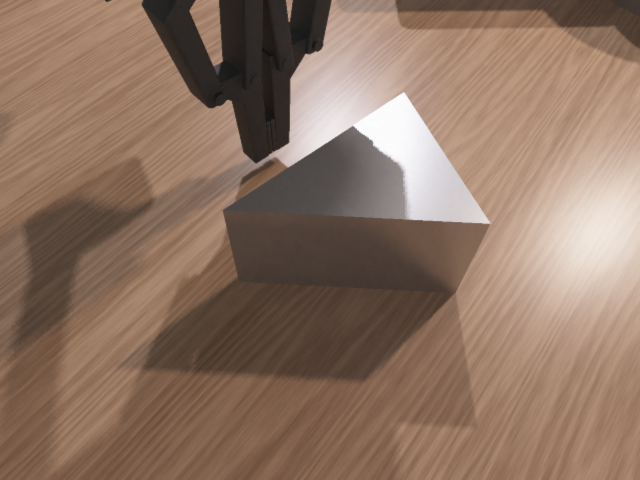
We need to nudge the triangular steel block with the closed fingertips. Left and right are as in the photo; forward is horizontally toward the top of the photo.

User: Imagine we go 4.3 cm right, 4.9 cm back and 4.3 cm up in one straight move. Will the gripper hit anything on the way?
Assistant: Yes
